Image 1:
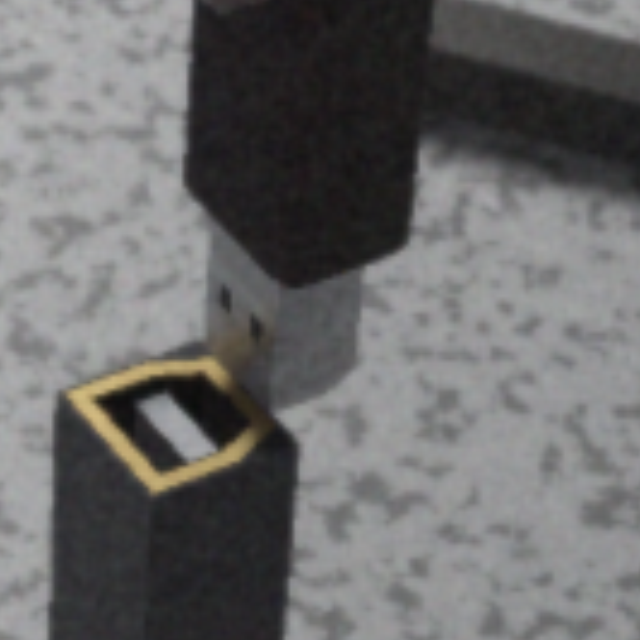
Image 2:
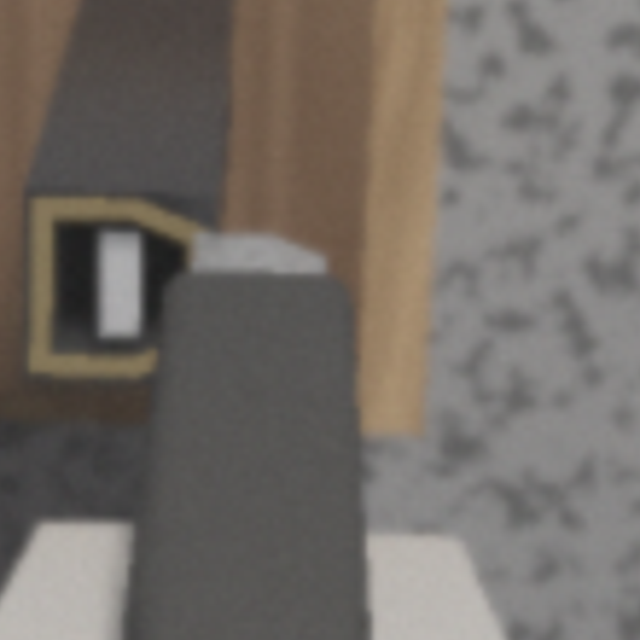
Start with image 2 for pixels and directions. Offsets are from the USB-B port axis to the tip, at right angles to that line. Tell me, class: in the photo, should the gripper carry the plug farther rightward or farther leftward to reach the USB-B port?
It should carry it farther leftward.
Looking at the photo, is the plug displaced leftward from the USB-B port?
No
